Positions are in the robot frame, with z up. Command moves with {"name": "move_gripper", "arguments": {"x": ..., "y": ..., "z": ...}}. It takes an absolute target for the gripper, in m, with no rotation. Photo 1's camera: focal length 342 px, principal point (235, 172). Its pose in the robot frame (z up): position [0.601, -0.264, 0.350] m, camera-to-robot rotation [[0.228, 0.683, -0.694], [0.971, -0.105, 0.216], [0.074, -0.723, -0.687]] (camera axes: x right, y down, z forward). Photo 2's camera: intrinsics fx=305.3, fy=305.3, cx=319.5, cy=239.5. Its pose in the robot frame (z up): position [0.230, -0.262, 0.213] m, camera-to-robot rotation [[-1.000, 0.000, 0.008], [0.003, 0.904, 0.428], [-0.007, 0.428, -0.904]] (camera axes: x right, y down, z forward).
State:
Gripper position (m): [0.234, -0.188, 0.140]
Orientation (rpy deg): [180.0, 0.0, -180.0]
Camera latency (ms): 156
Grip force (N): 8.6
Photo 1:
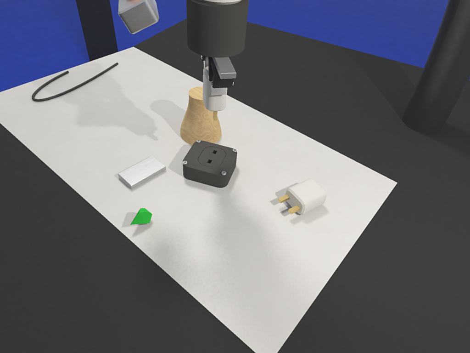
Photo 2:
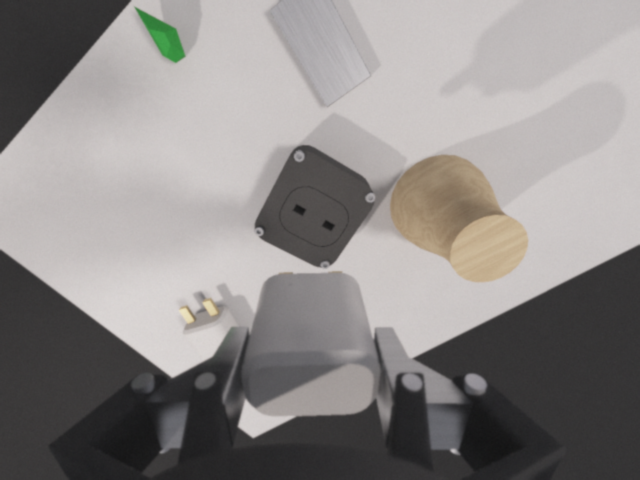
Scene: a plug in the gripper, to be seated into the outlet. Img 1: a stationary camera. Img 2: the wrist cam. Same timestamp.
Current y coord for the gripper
-0.188
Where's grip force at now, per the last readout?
8.6 N
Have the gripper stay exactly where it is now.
{"name": "move_gripper", "arguments": {"x": 0.234, "y": -0.188, "z": 0.140}}
